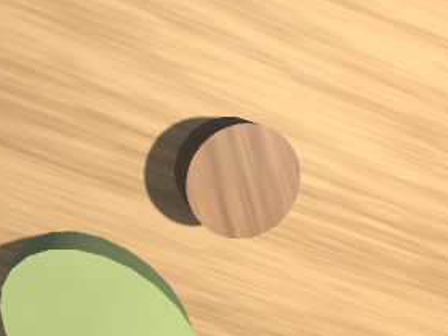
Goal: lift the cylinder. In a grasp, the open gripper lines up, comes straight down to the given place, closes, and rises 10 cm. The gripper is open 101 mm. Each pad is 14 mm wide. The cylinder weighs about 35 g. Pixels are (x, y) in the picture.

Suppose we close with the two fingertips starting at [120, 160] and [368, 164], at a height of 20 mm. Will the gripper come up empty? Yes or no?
No
